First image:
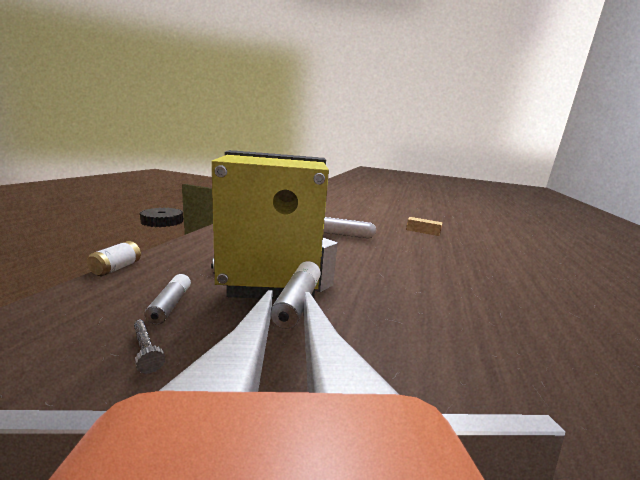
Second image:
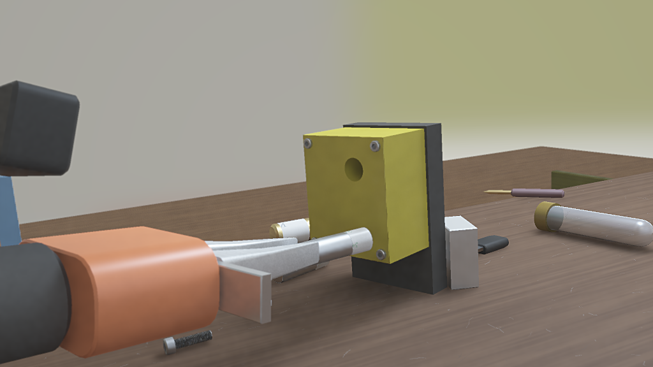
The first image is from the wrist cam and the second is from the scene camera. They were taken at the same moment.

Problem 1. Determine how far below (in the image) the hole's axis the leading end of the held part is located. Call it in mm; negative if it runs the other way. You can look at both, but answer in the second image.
42.9
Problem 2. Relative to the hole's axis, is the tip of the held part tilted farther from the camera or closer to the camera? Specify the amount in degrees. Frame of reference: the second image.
Closer, 15°
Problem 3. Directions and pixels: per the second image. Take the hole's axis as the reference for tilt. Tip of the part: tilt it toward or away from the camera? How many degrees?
Away, 15°
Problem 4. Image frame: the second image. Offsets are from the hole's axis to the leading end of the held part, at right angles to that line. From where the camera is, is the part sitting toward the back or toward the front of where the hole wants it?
front
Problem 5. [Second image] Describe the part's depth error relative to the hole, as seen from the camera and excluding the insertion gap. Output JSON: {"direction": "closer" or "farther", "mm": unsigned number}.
{"direction": "closer", "mm": 3.1}
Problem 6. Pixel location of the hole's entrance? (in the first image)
[285, 202]
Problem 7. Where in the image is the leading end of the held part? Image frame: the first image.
[309, 272]
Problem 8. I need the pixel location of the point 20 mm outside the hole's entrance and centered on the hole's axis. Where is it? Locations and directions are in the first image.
[284, 210]
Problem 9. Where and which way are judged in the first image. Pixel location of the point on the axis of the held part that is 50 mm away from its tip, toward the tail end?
[284, 316]
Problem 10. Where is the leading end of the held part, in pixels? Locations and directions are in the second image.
[366, 238]
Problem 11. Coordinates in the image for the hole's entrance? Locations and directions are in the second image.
[353, 169]
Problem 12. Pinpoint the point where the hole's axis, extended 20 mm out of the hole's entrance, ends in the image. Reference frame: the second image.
[332, 175]
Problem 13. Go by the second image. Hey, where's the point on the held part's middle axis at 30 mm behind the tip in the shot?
[324, 249]
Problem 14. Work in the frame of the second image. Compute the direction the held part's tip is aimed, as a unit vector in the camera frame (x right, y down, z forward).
[0.84, -0.16, 0.51]
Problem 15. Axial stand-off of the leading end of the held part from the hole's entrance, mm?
11.8 mm
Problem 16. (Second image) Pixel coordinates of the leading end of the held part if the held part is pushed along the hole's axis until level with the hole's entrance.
[378, 234]
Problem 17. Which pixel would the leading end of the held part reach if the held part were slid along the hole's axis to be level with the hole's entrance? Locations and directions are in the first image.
[308, 264]
